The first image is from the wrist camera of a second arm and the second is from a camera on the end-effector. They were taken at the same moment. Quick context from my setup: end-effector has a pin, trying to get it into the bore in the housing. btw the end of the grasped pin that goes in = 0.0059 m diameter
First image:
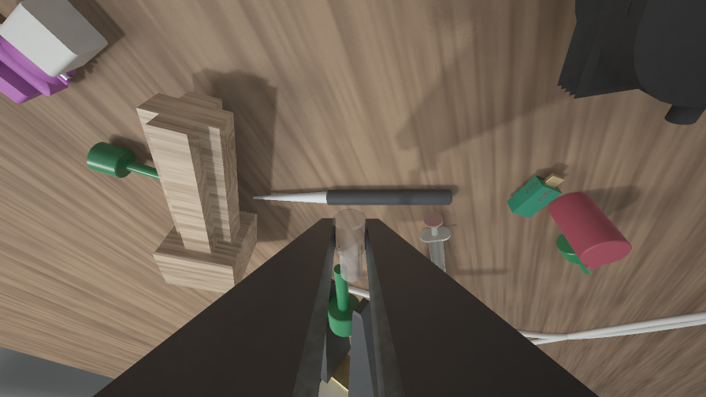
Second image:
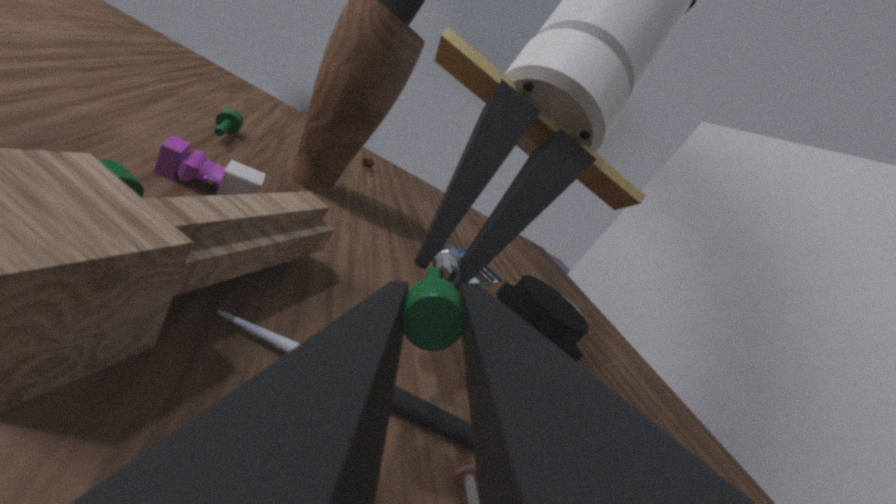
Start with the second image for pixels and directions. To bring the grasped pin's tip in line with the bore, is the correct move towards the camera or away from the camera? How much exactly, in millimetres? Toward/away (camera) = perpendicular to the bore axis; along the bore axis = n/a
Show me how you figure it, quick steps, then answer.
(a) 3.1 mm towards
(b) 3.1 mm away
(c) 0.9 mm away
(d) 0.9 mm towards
The second image: tip at (433, 274), bore at (448, 275)
The first image: tip at (340, 268), bore at (351, 273)
Let g be the gap along the axis, d the offset away from the second image's camera, and s the offset to the right in the second image
s ≈ -5.7 mm
In the second image it looks -1.2 mm out along the axis: 0.32 g + 0.95 d + 0.07 s = -1.2
In the first image it looks -2.2 mm out along the axis: 0.63 g - 0.59 d + 0.5 s = -2.2
Solving: g = 0.2 mm, d = -0.9 mm
So: c

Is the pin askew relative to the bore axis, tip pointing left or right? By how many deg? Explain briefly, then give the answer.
Tip at (433, 274)
30 mm back along its center line: (433, 305)
If it were straight, that would be at (432, 305)
The difference has a component of 1.4 px right
At about 3.32 px/mm, that's 1.4 / 3.32 = 0.4 mm
Its back end leans asin(0.4 / 30) = 1° that way, so its tip points left
So: left, 1°
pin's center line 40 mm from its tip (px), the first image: (345, 319)
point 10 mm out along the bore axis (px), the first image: (352, 287)
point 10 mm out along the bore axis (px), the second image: (448, 284)
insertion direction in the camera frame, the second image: [-0.03, -0.25, 0.97]
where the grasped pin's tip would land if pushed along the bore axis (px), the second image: (433, 274)
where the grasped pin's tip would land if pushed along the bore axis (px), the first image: (340, 268)

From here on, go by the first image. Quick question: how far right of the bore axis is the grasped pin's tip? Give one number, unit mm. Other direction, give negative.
-4.8

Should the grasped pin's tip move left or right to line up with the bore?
right
